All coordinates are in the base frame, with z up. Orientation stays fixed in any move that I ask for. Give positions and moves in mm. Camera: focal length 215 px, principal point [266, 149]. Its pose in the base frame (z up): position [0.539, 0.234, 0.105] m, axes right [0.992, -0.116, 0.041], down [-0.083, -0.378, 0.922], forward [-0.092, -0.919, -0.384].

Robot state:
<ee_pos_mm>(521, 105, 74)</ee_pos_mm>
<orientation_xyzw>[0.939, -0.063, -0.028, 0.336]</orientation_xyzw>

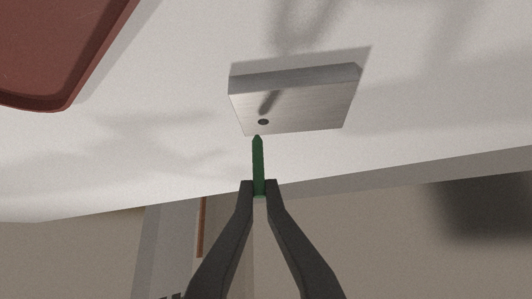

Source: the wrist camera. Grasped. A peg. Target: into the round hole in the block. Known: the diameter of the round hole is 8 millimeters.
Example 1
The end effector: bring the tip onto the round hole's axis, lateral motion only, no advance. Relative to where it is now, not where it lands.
(5, -1, 0)

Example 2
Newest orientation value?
[0.939, -0.063, -0.028, 0.336]

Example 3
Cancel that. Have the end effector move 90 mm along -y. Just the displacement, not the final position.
(0, -90, 0)
